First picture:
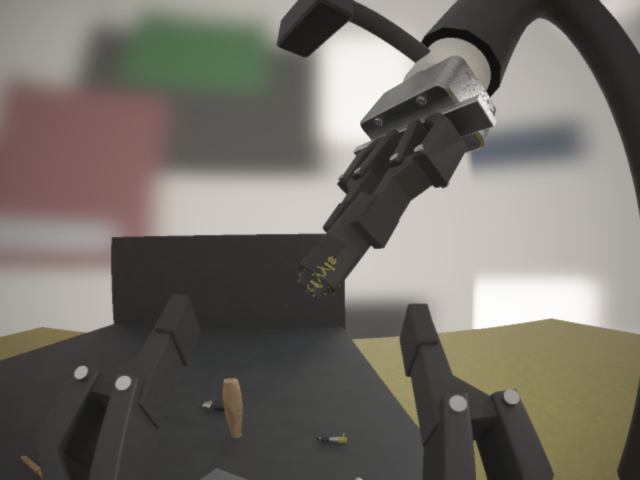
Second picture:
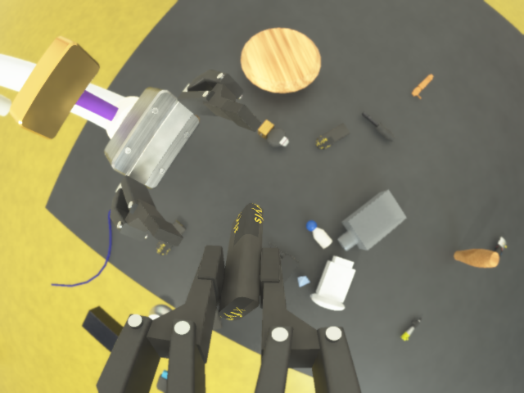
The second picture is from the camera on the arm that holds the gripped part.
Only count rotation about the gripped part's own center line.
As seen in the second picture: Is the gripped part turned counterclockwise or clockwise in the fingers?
Clockwise
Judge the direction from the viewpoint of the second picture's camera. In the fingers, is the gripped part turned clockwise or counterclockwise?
Clockwise
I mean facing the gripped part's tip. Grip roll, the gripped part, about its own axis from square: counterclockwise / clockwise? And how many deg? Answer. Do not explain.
31.7° counterclockwise
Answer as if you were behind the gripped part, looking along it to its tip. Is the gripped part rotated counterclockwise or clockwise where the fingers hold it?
Clockwise
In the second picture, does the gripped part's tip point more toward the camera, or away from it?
Away
